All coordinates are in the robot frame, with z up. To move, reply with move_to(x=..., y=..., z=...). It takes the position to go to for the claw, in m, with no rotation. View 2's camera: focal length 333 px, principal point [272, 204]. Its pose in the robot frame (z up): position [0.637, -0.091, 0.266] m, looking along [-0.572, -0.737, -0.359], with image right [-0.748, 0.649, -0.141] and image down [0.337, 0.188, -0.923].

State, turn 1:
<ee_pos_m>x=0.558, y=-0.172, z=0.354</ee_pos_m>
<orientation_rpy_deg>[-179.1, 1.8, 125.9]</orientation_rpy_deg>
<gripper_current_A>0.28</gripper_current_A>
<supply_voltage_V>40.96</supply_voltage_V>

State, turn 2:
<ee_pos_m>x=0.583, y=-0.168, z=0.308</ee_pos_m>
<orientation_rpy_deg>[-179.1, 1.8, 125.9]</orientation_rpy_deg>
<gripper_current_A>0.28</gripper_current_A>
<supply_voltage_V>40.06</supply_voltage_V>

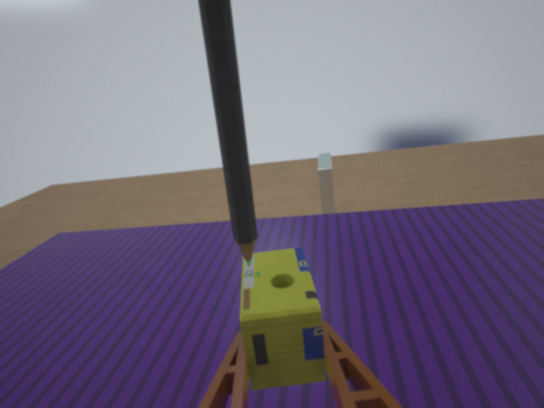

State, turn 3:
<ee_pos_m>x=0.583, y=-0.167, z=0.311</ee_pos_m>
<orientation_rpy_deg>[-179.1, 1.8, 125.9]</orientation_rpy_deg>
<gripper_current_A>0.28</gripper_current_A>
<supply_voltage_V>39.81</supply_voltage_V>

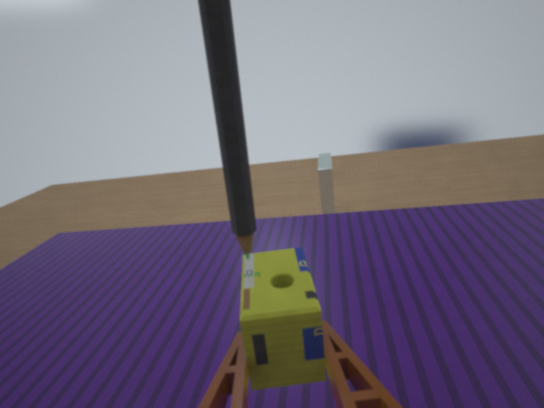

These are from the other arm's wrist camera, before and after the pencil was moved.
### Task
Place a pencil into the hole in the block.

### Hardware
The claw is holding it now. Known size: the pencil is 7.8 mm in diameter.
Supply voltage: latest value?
39.81 V
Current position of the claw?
x=0.583, y=-0.167, z=0.311
